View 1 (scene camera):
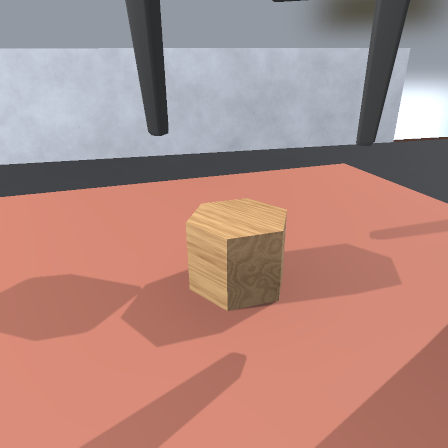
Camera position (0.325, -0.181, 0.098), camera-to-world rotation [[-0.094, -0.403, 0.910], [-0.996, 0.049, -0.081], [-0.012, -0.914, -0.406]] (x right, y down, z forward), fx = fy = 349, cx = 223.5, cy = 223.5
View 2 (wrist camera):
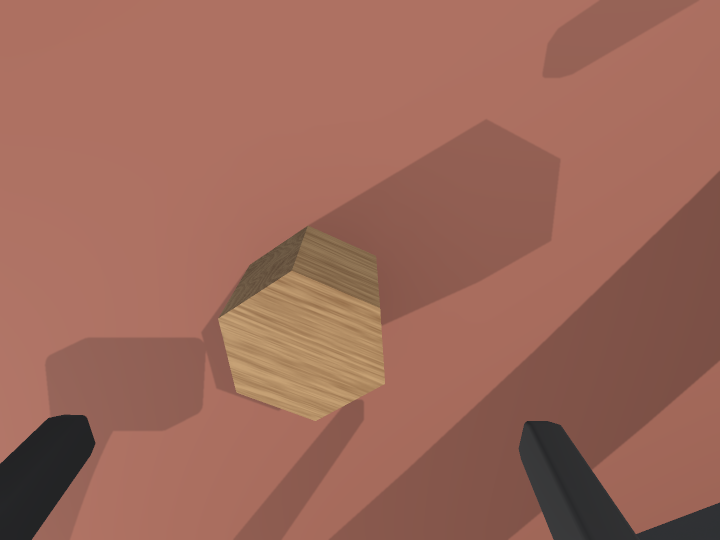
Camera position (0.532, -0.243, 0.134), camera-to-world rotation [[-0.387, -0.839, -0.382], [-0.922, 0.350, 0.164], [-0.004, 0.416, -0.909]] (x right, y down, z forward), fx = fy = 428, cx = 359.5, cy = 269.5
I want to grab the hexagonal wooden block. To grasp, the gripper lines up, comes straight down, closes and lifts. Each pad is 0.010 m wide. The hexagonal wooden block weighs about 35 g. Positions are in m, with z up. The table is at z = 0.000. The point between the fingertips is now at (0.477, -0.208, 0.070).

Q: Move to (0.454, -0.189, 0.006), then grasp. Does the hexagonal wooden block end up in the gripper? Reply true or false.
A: false

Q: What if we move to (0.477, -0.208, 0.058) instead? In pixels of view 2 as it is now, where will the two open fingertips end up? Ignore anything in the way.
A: (125, 388) and (504, 393)

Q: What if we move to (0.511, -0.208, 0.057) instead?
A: (23, 257) and (455, 263)

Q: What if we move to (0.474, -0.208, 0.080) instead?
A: (71, 484) and (544, 491)
